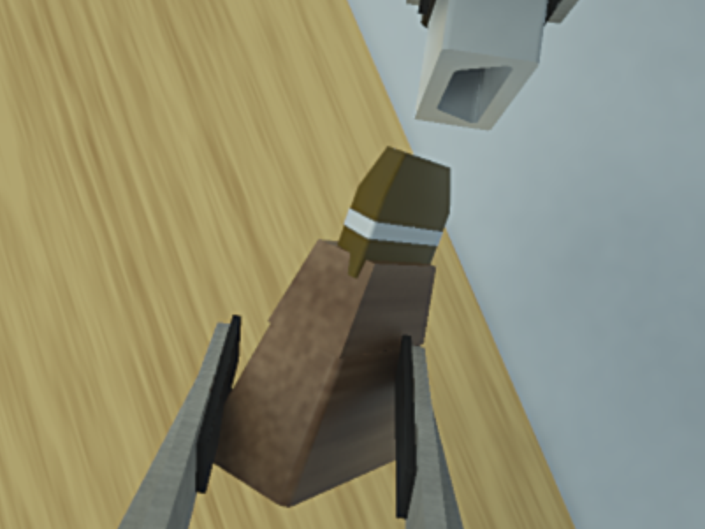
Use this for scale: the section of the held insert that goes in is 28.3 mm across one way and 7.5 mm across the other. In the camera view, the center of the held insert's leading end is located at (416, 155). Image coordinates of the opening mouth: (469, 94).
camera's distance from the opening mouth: 14.1 cm
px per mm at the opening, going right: 6.3
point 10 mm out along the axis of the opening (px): (460, 154)
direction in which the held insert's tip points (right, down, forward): [0.33, -0.93, -0.15]
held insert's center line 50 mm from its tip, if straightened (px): (370, 467)
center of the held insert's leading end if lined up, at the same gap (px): (459, 160)
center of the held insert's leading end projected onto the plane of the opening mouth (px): (426, 91)
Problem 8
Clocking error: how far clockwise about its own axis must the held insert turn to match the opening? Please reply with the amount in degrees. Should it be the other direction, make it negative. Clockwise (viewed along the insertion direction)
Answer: 27.0
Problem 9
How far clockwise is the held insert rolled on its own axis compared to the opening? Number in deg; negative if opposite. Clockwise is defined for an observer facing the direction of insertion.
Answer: -27.0
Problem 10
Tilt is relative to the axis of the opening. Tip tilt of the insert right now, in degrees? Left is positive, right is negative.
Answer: -12.1°
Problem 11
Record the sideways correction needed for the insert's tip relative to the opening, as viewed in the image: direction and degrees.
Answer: Left, 12.1°
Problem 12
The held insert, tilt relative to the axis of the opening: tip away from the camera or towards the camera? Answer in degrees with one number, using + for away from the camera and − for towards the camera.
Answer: -15.1
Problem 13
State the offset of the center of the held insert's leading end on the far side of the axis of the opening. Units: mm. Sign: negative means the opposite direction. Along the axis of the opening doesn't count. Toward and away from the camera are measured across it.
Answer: 1
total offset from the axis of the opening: 7 mm
